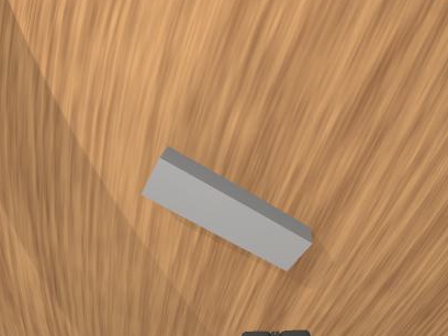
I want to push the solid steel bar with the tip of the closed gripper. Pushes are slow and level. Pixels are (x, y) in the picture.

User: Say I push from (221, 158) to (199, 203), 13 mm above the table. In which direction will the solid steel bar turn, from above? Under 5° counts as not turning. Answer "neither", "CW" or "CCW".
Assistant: CCW
